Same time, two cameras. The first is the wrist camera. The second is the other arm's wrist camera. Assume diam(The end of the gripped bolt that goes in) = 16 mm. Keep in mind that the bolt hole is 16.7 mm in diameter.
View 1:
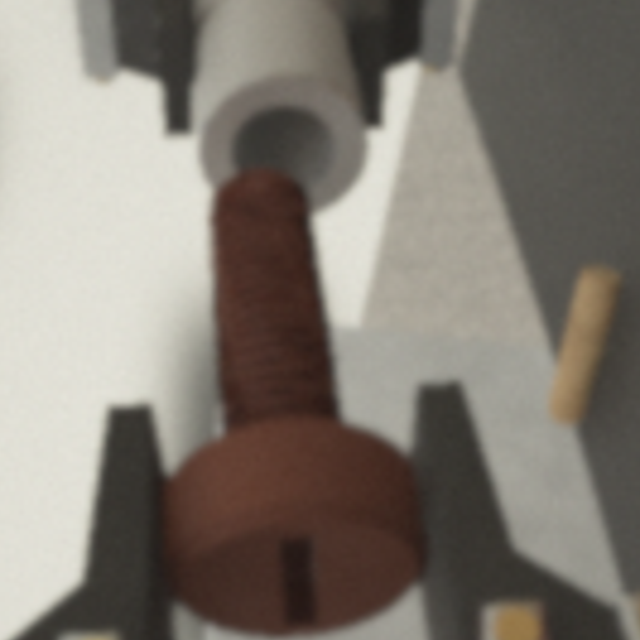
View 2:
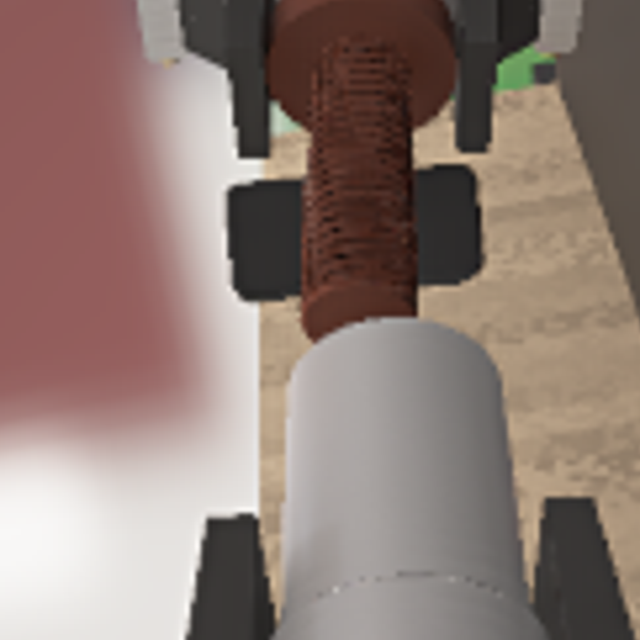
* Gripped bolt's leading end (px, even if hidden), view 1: (259, 206)
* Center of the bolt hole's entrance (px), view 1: (283, 152)
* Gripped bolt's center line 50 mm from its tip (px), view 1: (288, 481)
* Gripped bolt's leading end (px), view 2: (358, 322)
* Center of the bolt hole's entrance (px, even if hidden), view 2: (395, 395)
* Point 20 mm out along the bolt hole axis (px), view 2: (390, 291)
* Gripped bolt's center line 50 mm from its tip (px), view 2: (361, 82)
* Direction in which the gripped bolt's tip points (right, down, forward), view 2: [0.02, 0.87, -0.49]
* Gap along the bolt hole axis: 10 mm
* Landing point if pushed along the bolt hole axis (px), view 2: (360, 378)
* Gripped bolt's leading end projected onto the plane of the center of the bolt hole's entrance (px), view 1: (256, 170)
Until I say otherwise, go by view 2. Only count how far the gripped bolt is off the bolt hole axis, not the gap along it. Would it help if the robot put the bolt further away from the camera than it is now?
Yes
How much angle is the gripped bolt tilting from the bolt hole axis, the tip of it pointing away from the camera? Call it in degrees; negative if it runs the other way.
8
